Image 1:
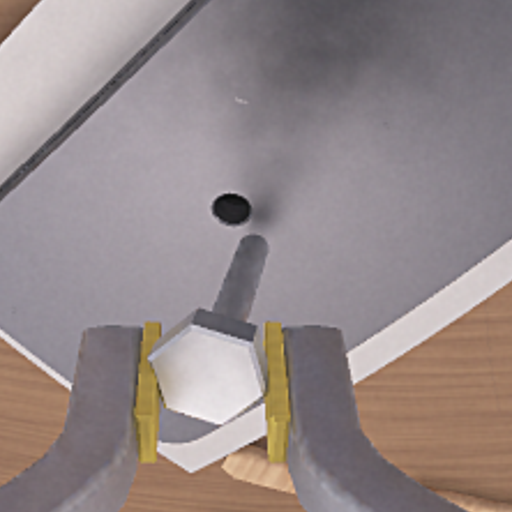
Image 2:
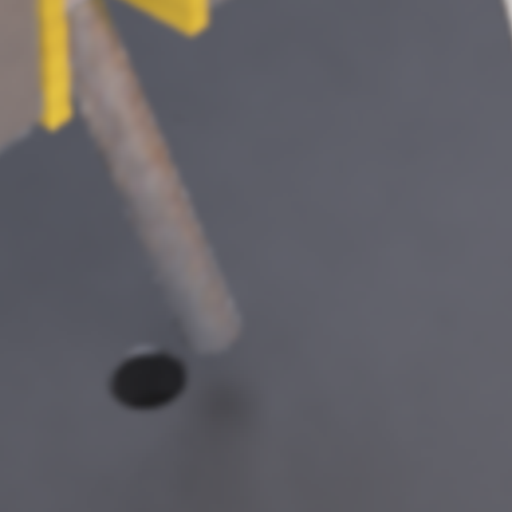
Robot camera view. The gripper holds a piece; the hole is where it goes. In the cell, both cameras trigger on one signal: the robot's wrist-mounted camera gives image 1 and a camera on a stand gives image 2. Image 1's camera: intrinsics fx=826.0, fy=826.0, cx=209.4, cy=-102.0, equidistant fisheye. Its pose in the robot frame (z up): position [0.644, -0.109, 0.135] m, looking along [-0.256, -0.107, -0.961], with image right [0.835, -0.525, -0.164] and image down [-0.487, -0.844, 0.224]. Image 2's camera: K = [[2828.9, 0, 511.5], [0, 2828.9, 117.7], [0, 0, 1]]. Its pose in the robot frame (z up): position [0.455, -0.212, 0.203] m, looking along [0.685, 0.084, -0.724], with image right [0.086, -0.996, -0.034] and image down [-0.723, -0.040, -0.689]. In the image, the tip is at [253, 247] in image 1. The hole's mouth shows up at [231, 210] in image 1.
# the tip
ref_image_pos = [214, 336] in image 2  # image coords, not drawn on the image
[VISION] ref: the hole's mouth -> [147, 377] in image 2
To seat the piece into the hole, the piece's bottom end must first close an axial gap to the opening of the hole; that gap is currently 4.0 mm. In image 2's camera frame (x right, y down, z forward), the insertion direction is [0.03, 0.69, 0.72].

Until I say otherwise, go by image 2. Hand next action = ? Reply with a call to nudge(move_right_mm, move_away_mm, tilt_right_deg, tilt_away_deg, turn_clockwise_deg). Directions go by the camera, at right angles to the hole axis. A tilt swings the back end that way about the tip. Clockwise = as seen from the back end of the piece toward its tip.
nudge(-5.7, 0.5, 11, -11, 0)
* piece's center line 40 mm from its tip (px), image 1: [208, 373]
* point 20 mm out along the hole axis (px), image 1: [211, 289]
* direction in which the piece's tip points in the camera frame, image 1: [0.17, 0.04, 0.98]
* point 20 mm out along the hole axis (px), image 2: [113, 210]
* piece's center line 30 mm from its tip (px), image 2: [83, 37]
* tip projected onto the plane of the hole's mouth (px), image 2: [219, 368]
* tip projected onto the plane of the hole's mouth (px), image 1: [256, 232]
